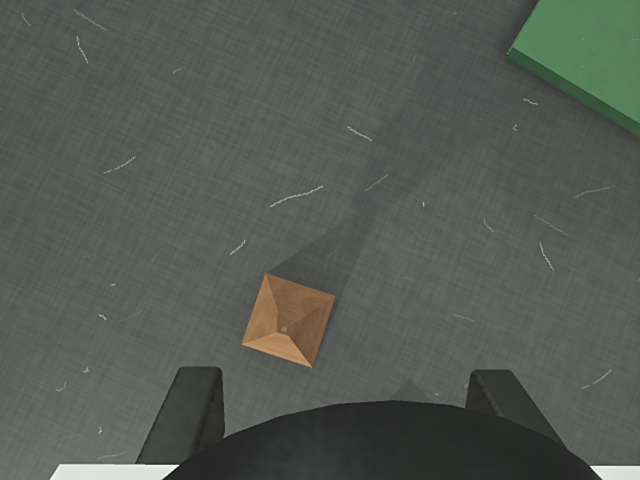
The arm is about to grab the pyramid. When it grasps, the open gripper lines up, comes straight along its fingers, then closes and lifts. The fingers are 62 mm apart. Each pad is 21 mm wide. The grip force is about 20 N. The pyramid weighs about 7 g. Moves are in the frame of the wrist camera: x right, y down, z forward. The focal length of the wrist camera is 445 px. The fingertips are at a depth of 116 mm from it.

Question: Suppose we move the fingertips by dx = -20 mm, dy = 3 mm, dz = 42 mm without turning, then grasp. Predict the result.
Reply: It slips out as the fingers close.

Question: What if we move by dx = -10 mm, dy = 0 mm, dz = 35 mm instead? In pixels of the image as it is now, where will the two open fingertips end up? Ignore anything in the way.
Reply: [218, 359] and [401, 361]

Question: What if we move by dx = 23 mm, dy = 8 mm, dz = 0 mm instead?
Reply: [314, 426] and [550, 428]

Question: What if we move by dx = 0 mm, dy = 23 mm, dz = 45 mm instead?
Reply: [252, 416] and [423, 417]

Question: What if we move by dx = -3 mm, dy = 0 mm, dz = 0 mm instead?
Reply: [212, 396] and [450, 398]

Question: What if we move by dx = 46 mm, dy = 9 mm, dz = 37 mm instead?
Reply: [382, 385] and [560, 387]

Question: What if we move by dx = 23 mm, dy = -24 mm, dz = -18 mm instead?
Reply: [312, 317] and [593, 321]

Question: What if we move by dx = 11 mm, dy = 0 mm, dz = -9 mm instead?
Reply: [261, 410] and [519, 412]
